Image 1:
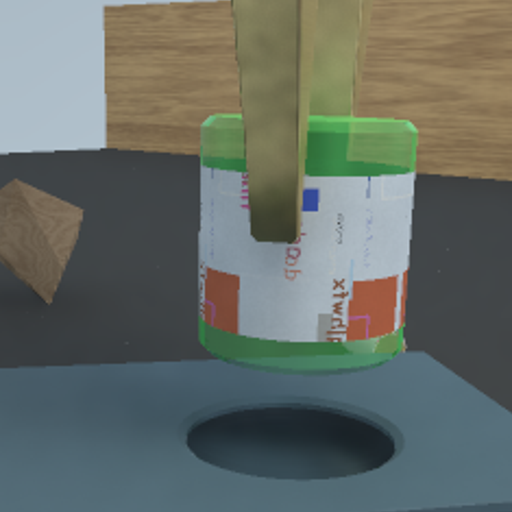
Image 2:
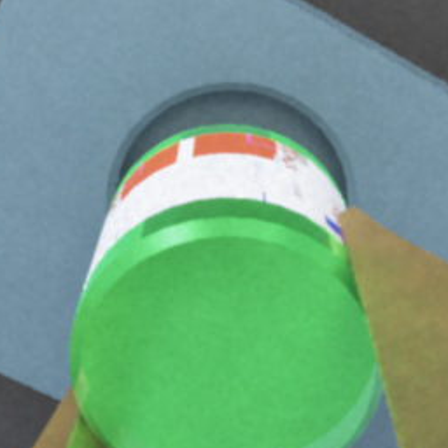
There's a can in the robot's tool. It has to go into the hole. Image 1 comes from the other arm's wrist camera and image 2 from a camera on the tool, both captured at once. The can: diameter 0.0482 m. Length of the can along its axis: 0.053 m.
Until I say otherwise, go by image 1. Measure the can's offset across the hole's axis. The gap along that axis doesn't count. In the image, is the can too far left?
No
